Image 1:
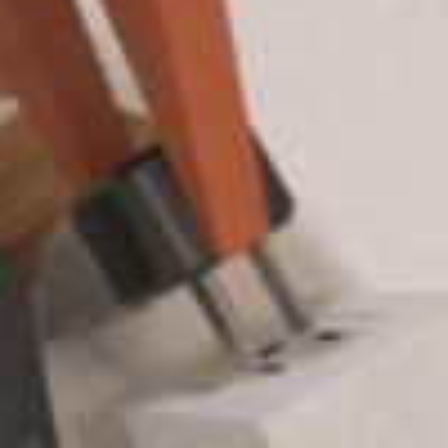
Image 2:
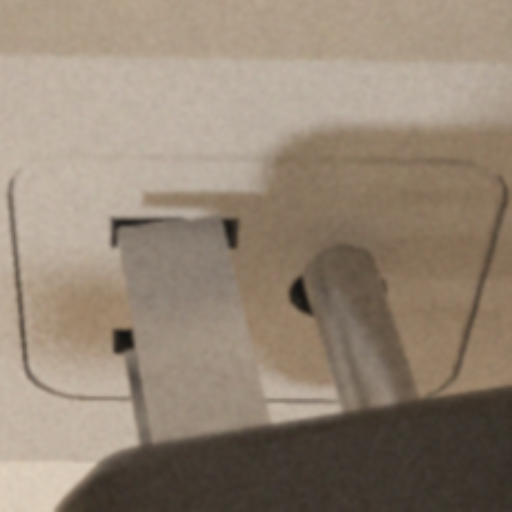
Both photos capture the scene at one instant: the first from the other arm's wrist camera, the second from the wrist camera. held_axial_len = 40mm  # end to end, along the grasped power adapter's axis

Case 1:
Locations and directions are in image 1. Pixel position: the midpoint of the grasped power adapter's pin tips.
[264, 354]
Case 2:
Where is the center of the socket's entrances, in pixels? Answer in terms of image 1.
[284, 352]
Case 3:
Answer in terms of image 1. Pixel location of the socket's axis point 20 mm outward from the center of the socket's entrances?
[239, 247]
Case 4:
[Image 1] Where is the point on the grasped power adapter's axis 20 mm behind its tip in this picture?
[206, 253]
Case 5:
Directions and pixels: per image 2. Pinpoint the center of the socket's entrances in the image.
[249, 291]
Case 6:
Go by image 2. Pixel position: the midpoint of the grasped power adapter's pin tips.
[247, 276]
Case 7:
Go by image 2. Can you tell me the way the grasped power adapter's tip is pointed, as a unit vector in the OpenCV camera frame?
[-0.18, -0.66, 0.73]
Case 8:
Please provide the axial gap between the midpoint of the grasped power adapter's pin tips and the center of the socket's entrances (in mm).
1.5
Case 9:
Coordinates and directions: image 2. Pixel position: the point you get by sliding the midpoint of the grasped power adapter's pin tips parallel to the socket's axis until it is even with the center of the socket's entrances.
[247, 257]
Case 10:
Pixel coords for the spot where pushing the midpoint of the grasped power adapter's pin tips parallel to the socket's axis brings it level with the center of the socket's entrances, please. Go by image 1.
[268, 362]
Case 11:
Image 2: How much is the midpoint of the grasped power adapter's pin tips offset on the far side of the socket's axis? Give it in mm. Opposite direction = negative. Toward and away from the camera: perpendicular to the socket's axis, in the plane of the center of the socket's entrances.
-3.9
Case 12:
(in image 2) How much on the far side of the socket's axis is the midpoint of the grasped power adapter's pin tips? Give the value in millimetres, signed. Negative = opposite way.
-3.9
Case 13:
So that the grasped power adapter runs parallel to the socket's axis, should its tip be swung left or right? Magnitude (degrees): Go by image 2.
10 degrees right
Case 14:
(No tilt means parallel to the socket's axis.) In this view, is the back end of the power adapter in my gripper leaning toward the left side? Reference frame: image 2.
No
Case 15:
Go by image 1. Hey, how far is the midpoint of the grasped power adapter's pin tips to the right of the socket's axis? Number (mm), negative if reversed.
-3.3
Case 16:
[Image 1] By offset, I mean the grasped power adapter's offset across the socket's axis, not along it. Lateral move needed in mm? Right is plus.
3.3 mm
